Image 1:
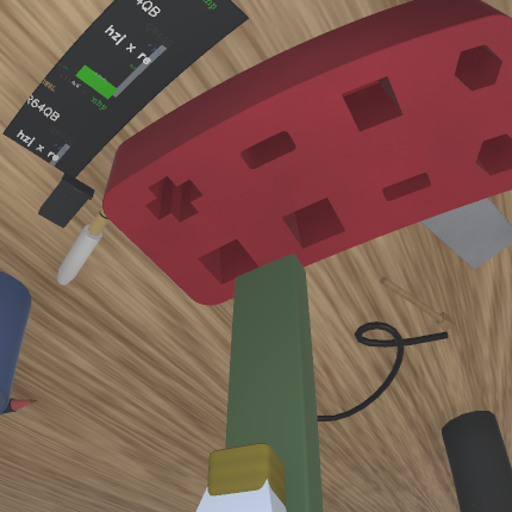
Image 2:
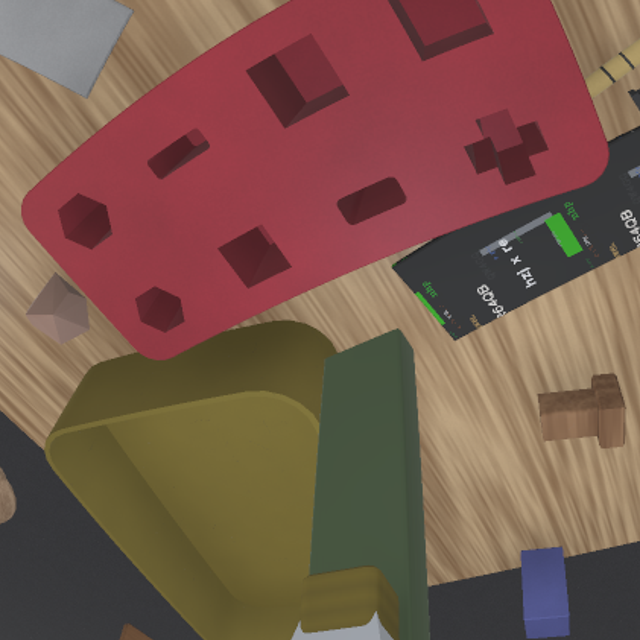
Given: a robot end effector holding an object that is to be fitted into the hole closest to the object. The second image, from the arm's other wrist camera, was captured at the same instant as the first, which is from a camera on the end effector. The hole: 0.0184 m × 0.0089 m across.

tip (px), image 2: (368, 355)
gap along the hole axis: 67 mm
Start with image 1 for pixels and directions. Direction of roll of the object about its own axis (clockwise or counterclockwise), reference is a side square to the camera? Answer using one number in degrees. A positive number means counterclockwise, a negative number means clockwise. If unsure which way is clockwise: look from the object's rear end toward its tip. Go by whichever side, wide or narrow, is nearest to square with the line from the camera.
28
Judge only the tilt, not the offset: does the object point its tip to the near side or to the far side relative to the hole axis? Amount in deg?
far side, 5°
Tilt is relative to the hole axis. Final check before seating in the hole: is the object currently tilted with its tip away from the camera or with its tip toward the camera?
It is tilted with its tip 5° away from the camera.
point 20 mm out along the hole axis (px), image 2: (363, 230)
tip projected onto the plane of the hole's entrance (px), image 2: (393, 214)
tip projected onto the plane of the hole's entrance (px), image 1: (250, 141)
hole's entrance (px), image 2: (371, 201)
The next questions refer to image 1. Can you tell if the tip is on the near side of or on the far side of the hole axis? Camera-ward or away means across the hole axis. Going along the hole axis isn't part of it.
near side
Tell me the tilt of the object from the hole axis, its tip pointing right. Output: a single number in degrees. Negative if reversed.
5
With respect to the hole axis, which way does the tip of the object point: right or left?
right
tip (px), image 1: (270, 274)
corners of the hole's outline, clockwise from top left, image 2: (334, 201), (394, 174), (409, 201), (350, 226)
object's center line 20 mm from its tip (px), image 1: (270, 335)
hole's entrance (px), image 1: (268, 150)
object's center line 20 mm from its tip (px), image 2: (368, 433)
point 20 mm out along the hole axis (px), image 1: (274, 180)
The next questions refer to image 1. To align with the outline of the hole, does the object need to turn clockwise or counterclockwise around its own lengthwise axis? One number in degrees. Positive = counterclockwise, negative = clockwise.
0
